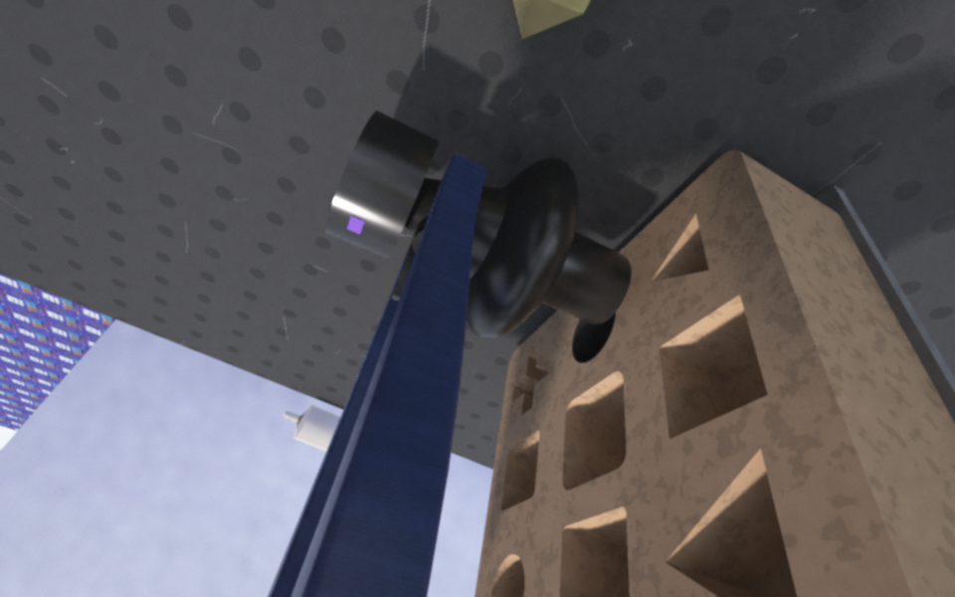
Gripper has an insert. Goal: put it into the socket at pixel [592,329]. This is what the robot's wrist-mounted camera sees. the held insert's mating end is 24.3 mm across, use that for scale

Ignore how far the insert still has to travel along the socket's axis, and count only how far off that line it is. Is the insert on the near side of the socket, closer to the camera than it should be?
Yes
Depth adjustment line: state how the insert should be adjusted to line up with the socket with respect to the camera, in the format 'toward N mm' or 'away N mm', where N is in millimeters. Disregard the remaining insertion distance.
away 13.3 mm
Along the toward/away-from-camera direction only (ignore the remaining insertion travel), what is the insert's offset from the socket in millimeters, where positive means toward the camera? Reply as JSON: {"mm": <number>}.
{"mm": 13.3}
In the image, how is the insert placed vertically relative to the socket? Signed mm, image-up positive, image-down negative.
+14.1 mm
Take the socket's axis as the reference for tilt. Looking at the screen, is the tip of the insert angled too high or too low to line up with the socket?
Too high
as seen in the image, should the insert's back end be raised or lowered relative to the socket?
it should be raised.
